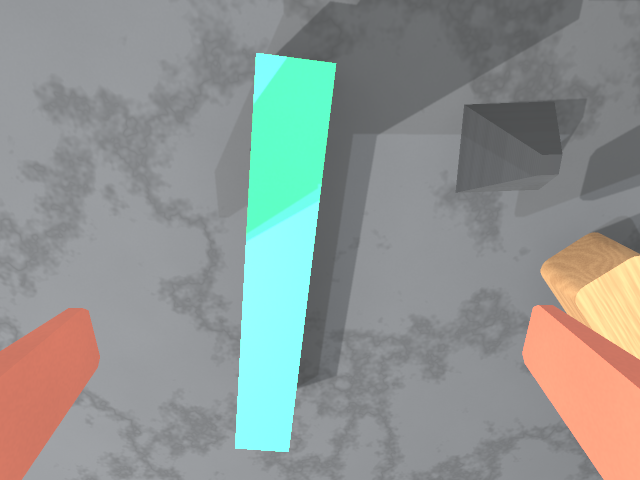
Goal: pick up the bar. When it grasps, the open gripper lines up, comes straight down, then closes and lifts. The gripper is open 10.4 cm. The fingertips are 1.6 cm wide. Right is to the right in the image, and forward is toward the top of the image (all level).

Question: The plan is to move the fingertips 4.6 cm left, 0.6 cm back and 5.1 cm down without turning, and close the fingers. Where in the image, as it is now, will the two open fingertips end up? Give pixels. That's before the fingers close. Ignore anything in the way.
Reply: (43, 266) and (330, 264)

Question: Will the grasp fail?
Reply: No

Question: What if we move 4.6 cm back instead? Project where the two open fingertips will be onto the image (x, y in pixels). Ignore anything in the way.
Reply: (129, 472) and (495, 466)

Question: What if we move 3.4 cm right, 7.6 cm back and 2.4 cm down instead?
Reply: (266, 466) and (545, 462)
